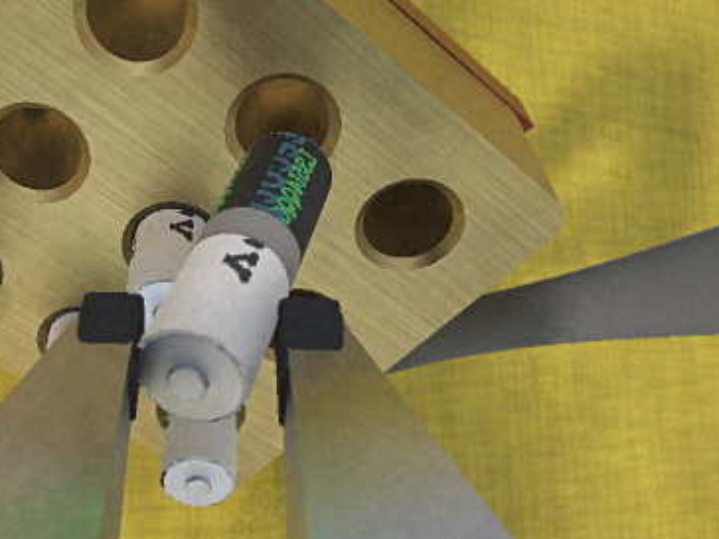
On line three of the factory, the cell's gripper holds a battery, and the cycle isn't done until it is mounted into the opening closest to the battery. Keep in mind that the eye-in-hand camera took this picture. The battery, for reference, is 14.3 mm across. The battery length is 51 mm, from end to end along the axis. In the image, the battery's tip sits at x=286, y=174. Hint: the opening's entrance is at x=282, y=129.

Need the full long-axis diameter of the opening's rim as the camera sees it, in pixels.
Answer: 96 px
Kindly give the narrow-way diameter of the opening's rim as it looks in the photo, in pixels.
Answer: 87 px
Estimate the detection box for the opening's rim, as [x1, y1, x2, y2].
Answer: [234, 83, 330, 171]
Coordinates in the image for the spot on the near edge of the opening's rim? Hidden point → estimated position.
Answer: x=278, y=83
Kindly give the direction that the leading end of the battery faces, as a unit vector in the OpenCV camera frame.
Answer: [0.32, -0.63, 0.71]
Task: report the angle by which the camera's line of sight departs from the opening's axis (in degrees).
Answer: 27°
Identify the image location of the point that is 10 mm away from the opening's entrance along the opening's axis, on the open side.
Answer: x=285, y=159
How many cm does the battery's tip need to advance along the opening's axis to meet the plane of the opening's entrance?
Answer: 0.77 cm
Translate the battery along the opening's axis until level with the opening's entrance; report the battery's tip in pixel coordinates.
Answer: x=284, y=150
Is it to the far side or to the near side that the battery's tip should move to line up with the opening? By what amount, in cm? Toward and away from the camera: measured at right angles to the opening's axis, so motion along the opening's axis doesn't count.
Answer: near side, 0.37 cm
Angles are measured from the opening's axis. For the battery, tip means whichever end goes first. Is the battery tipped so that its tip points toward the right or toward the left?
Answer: Its tip points toward the right.
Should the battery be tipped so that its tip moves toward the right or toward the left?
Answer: Its tip should move toward the left.
